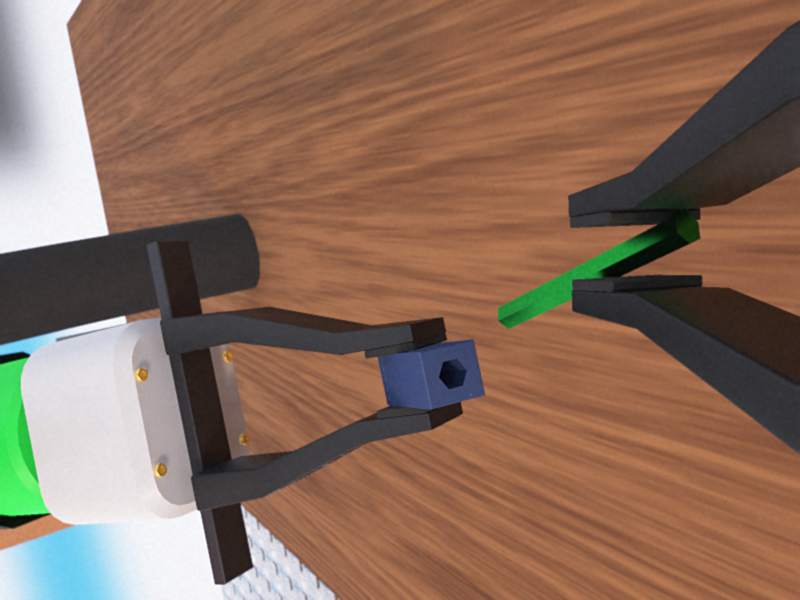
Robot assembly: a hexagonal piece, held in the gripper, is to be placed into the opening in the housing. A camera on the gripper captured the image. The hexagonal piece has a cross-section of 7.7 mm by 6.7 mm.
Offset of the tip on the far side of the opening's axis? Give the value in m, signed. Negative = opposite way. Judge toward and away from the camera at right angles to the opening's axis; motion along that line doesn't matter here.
0.0168
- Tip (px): (507, 316)
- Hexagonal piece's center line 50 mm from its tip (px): (634, 253)
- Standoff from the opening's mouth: 0.0039 m
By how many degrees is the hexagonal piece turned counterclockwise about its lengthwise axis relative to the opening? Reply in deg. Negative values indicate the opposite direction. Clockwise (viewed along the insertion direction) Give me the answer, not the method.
11
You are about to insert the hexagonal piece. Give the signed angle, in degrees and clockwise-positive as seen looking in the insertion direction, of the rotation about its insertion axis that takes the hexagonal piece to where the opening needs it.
+11°
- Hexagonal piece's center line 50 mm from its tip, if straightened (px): (621, 299)
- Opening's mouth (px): (452, 373)
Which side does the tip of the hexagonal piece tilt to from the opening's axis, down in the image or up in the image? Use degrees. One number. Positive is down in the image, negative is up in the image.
12
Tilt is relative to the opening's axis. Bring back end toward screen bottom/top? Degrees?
Toward screen bottom, 12°
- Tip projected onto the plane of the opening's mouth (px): (501, 317)
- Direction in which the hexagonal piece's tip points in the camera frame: [-0.45, 0.30, 0.84]
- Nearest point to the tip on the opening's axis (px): (459, 373)
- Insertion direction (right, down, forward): [-0.36, 0.10, 0.93]
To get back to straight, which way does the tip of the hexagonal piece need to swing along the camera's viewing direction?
Away from the camera
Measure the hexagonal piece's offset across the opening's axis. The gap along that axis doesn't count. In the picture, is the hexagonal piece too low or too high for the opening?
It's too high in the picture.
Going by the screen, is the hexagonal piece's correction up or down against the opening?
The correction is down on the screen.
